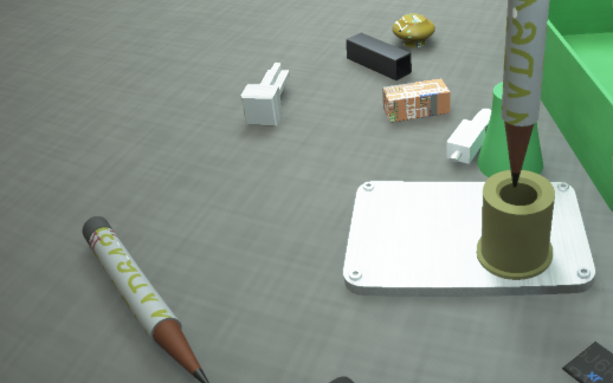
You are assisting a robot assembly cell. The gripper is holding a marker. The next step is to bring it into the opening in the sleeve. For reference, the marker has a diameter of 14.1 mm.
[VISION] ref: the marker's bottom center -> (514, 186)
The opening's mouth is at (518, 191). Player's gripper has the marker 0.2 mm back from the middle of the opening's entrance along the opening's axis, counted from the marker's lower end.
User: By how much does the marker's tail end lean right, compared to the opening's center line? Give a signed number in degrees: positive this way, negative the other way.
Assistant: 0

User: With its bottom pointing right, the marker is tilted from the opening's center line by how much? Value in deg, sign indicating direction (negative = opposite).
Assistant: 0

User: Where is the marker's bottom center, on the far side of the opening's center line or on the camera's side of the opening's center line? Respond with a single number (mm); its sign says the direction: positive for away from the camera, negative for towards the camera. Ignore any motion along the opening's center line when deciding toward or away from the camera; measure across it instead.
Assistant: 2.6

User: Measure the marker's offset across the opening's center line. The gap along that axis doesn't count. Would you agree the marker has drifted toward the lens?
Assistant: No

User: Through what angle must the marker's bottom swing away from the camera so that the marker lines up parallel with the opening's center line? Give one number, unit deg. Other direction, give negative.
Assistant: 0

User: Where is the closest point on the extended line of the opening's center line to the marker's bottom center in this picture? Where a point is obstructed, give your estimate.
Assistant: (518, 190)

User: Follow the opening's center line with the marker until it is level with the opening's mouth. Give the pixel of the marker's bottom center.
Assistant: (514, 186)
